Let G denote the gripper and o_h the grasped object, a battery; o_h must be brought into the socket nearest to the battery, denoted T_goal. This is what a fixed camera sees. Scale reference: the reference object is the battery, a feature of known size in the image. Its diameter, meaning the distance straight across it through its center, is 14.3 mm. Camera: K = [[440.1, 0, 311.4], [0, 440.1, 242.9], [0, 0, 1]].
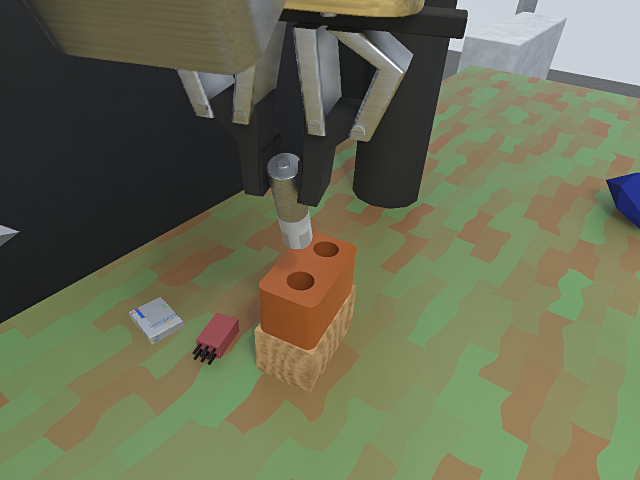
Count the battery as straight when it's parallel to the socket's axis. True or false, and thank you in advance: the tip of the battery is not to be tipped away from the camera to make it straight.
True
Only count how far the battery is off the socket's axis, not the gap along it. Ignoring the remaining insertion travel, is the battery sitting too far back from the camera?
No.
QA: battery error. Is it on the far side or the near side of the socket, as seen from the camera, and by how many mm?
Near side, 6.1 mm
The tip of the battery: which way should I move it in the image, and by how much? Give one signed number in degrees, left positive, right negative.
6.9°
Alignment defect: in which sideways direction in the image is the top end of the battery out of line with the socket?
Left
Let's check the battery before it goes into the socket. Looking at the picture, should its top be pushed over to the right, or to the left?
Right
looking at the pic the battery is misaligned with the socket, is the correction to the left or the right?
to the right
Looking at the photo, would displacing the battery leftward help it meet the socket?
No
